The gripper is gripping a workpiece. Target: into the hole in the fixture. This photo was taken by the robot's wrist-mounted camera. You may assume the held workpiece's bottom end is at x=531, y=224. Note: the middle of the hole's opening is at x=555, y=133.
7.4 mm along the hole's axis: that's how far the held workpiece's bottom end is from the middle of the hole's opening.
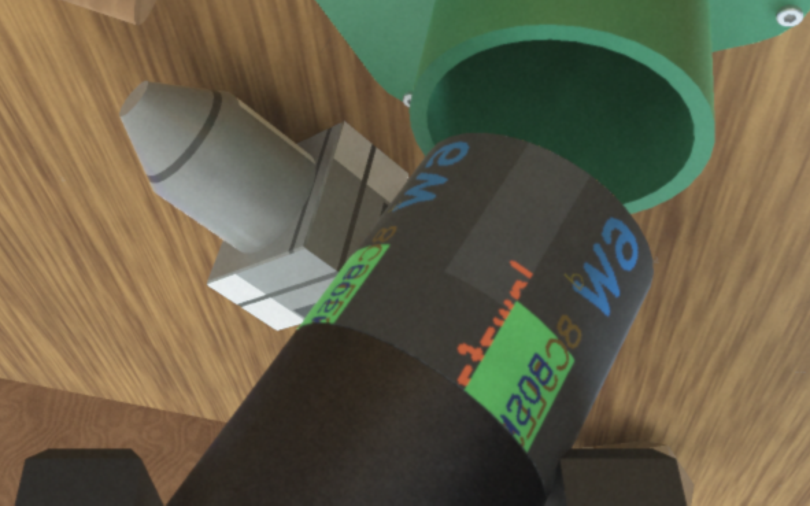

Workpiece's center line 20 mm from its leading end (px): x=458, y=344
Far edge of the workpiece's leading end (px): x=523, y=291
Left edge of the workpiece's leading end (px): x=423, y=176
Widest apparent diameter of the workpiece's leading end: 258 px
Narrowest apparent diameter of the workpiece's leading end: 138 px
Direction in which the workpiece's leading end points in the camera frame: [0.55, -0.63, 0.55]
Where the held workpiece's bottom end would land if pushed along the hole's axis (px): x=536, y=180
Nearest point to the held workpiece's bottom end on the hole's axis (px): x=550, y=179
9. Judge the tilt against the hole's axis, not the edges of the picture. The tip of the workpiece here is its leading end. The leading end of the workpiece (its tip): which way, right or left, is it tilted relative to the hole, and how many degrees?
Right, 20°
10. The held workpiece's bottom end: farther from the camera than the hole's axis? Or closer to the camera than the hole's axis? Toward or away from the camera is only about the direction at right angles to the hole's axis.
Farther
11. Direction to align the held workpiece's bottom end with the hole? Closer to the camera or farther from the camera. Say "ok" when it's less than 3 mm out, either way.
Closer
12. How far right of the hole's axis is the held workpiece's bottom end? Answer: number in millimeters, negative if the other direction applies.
-1.7
